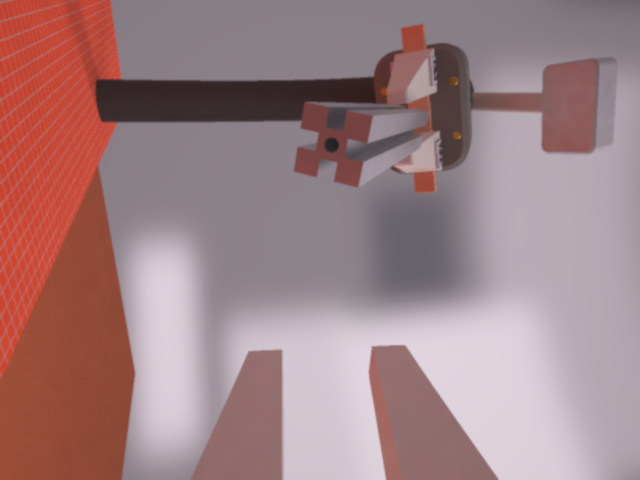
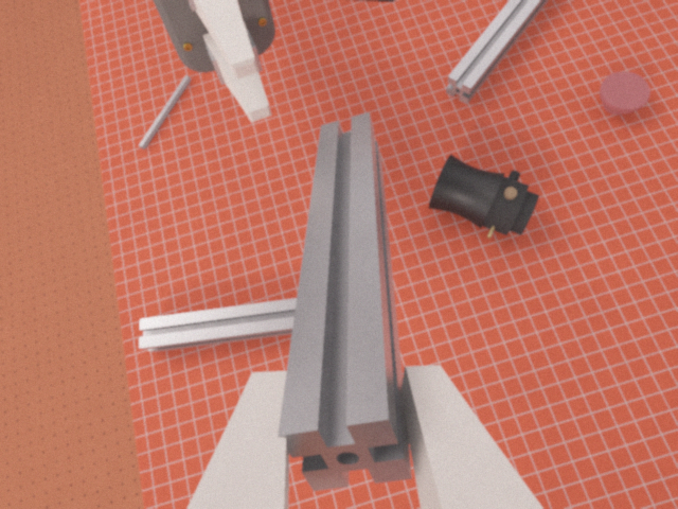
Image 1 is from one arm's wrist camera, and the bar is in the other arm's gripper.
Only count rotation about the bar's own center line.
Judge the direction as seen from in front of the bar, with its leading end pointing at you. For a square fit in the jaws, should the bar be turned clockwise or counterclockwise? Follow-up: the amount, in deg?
18 degrees counterclockwise

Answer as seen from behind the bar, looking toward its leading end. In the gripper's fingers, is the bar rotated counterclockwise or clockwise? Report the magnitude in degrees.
18 degrees counterclockwise
